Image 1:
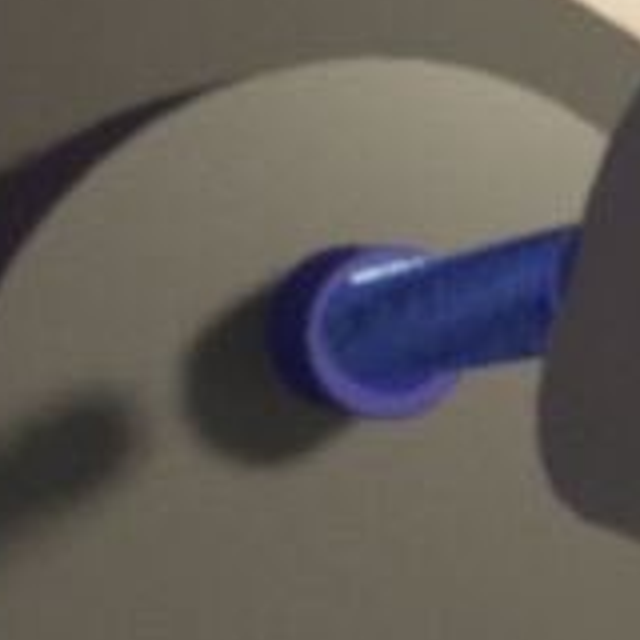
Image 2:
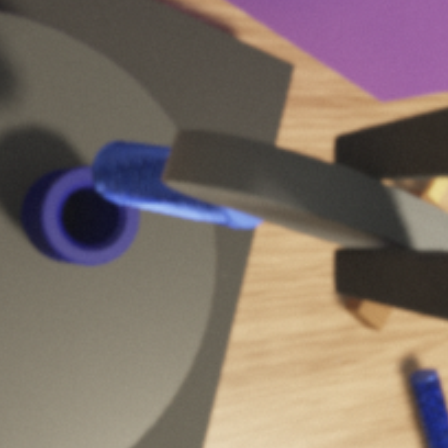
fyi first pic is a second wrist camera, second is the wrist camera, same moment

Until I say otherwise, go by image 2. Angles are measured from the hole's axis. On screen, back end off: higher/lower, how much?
Lower, 8°
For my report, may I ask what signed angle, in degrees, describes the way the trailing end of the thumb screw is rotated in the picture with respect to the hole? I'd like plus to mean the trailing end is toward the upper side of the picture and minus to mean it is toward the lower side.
-8°
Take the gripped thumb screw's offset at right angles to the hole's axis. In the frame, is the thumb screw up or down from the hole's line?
It's up from the line in the frame.
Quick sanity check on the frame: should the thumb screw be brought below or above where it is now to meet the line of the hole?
Below
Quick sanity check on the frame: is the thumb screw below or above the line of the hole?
Above
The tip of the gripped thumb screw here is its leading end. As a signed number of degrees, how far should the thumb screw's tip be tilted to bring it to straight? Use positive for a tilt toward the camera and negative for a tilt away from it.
-9°
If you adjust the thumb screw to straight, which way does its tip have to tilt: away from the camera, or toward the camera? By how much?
Away from the camera, 9 degrees
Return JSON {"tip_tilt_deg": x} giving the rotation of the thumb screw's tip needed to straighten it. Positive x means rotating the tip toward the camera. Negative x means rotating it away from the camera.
{"tip_tilt_deg": -9}
